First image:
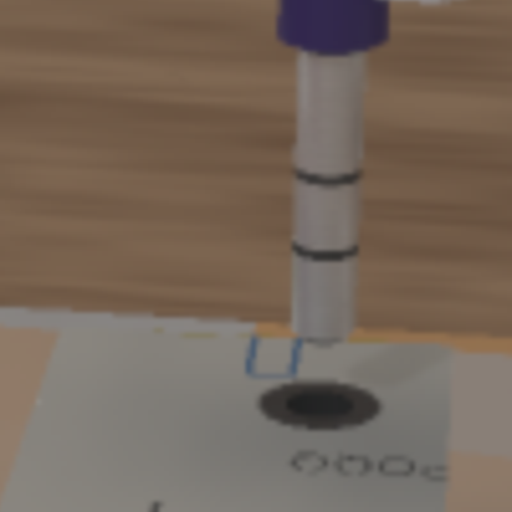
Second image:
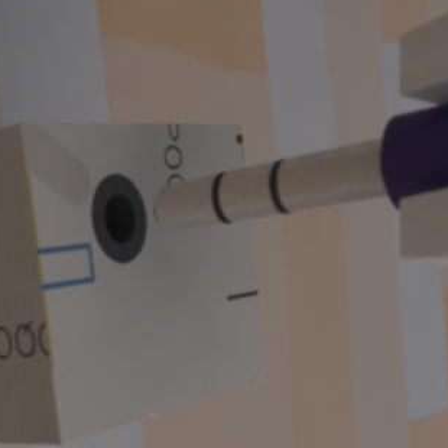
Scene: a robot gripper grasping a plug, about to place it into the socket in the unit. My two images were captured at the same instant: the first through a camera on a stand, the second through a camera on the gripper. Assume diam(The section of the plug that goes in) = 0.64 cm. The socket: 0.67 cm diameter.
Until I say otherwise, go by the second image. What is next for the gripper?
It's lined up and straight, so push it straight in.
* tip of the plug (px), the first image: (322, 336)
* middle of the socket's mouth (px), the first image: (319, 405)
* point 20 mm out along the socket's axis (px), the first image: (326, 211)
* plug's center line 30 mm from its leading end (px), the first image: (332, 36)
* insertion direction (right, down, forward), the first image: [-0.01, 0.88, 0.47]
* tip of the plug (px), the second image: (163, 209)
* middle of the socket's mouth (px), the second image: (119, 218)
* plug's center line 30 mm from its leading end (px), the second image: (401, 164)
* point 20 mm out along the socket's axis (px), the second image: (254, 192)
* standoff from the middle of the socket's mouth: 7.2 mm
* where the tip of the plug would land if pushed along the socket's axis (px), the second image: (119, 218)
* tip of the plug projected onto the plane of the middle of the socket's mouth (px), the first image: (320, 404)
